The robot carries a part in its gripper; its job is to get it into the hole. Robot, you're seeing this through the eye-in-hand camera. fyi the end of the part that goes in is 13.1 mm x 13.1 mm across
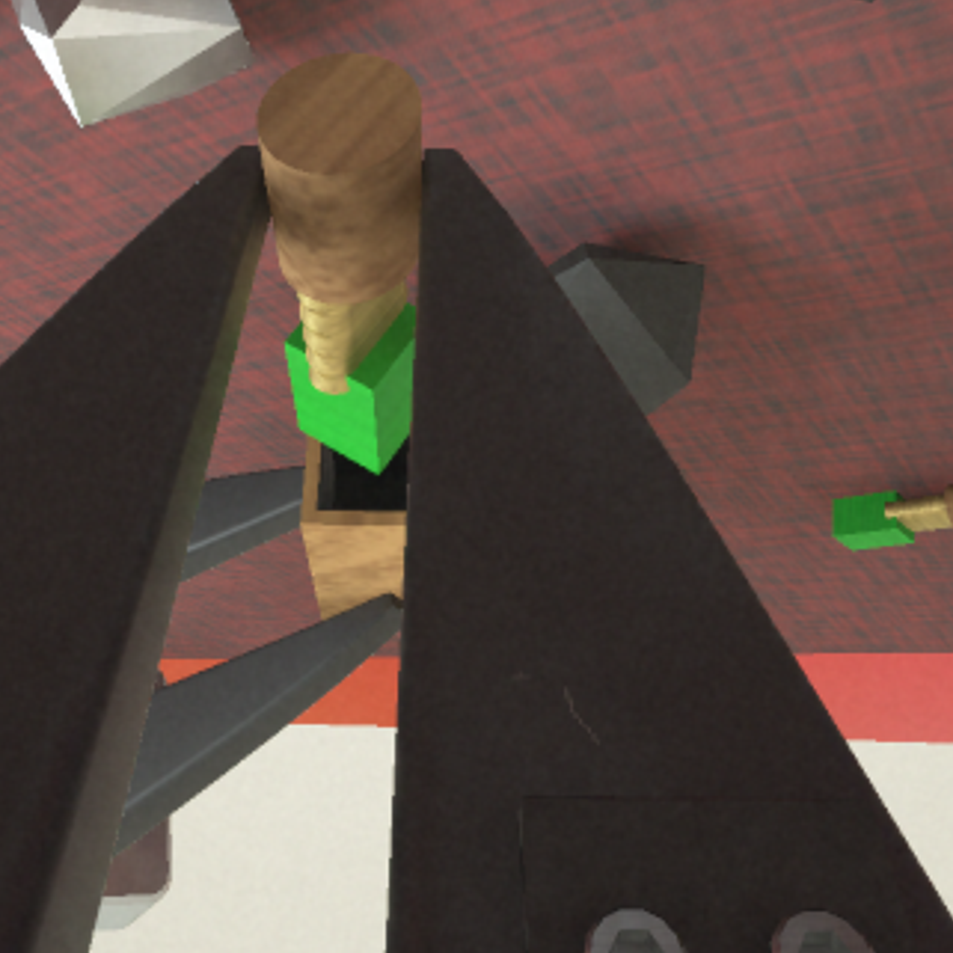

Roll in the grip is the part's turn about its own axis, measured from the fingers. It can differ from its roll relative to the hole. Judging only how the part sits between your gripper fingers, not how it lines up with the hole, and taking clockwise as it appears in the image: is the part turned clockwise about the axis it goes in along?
Yes
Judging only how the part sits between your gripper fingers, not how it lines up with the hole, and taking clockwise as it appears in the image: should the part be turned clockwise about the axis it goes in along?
No
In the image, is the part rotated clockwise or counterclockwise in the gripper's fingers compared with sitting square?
clockwise
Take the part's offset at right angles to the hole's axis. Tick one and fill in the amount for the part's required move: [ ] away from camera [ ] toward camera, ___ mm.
Away from camera, 2.1 mm
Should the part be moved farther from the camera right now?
Yes
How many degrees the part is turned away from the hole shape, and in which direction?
31° clockwise
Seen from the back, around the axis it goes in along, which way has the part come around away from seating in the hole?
Clockwise
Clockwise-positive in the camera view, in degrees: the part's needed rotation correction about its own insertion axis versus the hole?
-31°
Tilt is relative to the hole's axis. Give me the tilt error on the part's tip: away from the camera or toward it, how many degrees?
Toward the camera, 2°
